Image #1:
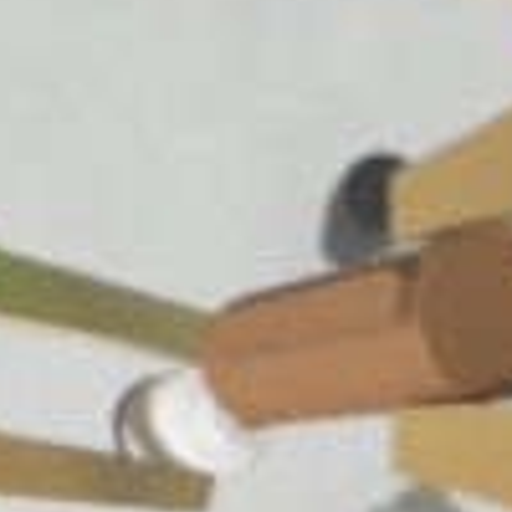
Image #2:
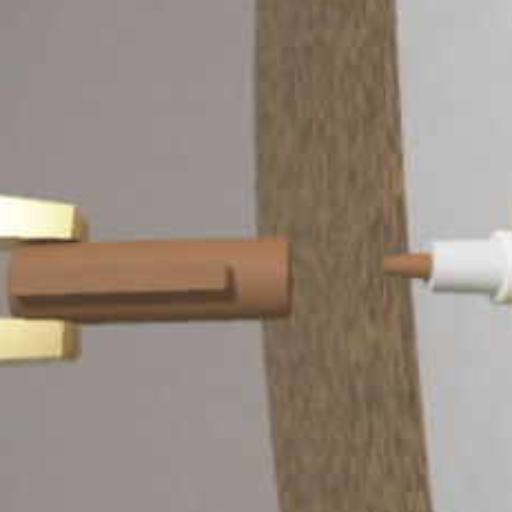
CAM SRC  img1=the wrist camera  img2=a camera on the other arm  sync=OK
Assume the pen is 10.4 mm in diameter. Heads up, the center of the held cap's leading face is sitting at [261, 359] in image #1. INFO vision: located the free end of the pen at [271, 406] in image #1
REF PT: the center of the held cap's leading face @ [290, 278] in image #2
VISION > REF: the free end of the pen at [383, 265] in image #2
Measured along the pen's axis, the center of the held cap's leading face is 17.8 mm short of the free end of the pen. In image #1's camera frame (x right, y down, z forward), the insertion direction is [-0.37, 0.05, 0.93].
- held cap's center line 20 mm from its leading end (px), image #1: [344, 343]
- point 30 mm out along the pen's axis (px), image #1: [354, 391]
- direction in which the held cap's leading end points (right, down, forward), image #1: [-0.48, 0.05, 0.87]
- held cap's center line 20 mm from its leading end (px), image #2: [174, 280]
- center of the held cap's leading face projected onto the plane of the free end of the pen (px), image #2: [391, 279]
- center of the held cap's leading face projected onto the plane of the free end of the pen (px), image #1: [219, 370]

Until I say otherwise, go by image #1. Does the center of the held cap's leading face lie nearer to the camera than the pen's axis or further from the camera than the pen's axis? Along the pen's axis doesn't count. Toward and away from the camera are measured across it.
nearer

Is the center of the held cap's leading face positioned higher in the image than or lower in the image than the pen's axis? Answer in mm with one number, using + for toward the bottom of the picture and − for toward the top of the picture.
-5.2

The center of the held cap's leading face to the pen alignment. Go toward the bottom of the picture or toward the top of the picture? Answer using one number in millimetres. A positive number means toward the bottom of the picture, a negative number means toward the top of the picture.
5.2

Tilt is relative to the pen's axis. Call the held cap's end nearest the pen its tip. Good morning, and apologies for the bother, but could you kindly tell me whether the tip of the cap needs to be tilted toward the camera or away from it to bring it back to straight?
Away

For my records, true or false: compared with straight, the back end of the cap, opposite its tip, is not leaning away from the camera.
False

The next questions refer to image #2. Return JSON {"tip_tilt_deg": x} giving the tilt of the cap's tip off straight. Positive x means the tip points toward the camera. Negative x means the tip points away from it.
{"tip_tilt_deg": 7}

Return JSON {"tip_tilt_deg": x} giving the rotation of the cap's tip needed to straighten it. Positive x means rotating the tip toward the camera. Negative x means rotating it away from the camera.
{"tip_tilt_deg": -7}

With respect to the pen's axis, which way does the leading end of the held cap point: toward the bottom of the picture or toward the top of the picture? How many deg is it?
2 deg up

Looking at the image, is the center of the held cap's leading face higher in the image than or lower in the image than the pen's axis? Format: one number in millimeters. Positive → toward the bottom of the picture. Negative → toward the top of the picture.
2.4

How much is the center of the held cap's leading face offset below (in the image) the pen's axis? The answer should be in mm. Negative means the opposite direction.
2.4
